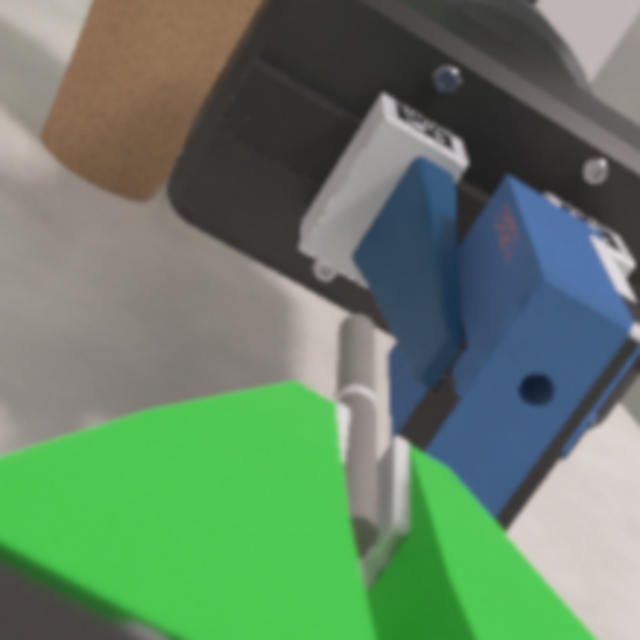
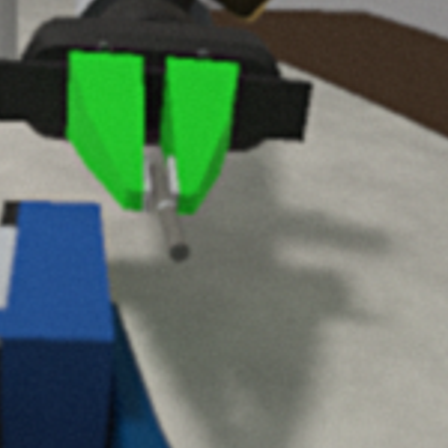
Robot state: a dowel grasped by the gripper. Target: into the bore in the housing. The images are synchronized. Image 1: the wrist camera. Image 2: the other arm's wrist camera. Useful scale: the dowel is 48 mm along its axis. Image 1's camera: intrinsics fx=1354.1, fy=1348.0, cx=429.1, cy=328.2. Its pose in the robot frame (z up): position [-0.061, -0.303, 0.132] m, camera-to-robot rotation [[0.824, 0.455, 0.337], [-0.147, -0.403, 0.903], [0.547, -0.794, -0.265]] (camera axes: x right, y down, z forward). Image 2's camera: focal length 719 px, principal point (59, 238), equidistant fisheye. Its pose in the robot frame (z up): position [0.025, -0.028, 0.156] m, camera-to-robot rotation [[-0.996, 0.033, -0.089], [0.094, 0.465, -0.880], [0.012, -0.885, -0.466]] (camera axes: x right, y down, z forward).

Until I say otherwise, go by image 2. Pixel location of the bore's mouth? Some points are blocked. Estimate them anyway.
(51, 267)

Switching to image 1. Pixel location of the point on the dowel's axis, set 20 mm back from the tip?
(355, 401)

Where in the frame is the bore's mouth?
(536, 390)

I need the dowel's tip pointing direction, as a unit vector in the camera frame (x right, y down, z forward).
[-0.05, -0.37, 0.93]

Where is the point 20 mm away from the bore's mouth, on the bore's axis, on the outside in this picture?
(556, 461)

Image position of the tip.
(356, 331)

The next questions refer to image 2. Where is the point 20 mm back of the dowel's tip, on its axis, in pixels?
(167, 213)

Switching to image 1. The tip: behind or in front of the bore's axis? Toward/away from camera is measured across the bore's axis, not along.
In front

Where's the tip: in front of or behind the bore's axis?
In front

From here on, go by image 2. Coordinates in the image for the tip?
(179, 253)

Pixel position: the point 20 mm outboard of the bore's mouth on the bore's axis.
(53, 223)

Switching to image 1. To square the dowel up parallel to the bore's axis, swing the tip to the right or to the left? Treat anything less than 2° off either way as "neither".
neither

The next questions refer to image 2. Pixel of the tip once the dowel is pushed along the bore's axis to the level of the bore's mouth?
(186, 277)

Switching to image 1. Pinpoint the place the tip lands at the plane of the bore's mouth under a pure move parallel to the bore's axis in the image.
(356, 300)

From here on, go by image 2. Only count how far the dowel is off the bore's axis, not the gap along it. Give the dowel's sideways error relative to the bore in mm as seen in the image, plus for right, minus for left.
+26.0 mm

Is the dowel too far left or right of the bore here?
right

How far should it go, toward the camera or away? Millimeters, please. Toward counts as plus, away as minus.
+6.1 mm

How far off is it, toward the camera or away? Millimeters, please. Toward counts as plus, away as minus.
-6.1 mm
